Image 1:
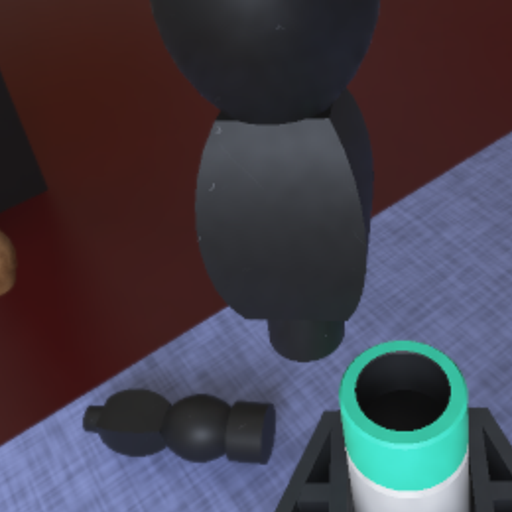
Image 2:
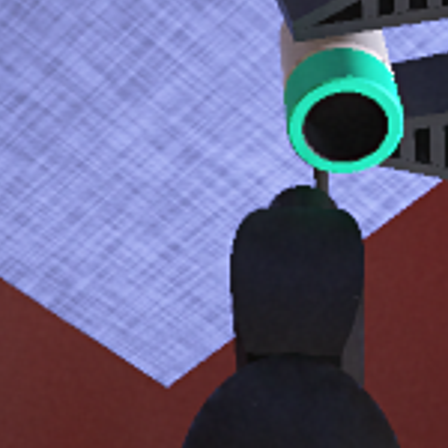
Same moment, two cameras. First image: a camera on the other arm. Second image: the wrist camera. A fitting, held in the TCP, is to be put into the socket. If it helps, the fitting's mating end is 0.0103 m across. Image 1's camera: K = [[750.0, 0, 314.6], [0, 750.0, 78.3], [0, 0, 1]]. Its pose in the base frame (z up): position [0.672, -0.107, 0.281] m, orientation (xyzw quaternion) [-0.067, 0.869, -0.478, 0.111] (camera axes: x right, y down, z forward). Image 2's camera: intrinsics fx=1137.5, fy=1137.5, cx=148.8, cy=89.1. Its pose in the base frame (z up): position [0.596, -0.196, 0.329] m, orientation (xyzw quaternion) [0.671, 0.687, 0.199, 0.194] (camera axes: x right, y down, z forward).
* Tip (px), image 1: (307, 335)
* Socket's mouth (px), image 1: (402, 388)
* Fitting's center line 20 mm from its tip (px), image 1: (292, 210)
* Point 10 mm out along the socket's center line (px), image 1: (398, 332)
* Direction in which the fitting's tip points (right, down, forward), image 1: [0.09, 0.91, 0.40]
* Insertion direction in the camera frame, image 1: [0.11, 0.87, 0.48]
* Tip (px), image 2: (303, 212)
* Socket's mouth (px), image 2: (345, 127)
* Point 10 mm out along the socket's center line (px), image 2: (352, 169)
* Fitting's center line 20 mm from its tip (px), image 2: (299, 306)
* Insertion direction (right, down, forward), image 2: [0.05, -0.52, 0.85]
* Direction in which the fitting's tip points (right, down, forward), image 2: [0.14, -0.52, 0.84]
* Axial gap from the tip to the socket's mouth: 2.5 mm
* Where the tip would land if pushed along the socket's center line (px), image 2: (302, 201)
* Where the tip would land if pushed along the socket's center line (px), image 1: (309, 348)
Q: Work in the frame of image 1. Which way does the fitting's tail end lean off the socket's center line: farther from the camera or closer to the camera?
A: Farther
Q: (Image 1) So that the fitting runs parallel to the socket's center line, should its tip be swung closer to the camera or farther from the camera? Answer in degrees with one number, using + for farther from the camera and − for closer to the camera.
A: 5.0
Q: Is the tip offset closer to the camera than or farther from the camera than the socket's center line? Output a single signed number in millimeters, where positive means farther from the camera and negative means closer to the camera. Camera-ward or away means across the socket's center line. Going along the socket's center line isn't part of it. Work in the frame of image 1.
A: 8.2
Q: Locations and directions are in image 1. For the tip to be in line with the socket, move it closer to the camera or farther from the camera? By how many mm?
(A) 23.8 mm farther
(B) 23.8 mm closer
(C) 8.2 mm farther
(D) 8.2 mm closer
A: D
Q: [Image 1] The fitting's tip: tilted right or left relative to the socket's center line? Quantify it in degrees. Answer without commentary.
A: 1.4 degrees left
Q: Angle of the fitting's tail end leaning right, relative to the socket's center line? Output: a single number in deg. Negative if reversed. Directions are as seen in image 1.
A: 1.4
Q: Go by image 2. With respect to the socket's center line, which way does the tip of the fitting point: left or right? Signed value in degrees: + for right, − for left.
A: 5.0
